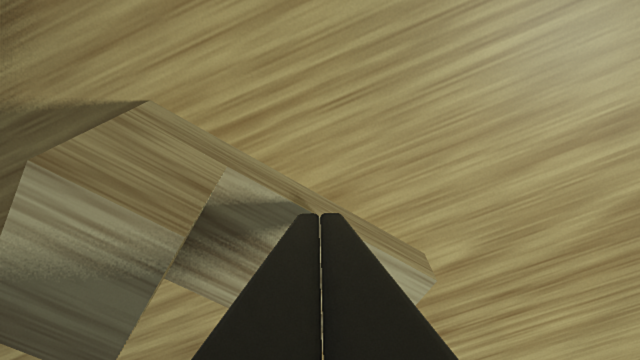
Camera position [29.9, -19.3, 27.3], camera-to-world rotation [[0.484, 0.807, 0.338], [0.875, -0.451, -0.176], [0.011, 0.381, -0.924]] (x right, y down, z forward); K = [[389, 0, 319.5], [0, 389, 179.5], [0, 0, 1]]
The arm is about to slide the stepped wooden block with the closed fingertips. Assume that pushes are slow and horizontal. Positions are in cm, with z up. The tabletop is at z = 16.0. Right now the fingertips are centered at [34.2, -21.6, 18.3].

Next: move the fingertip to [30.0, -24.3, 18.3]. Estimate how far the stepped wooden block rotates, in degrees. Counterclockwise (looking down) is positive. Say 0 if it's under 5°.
38
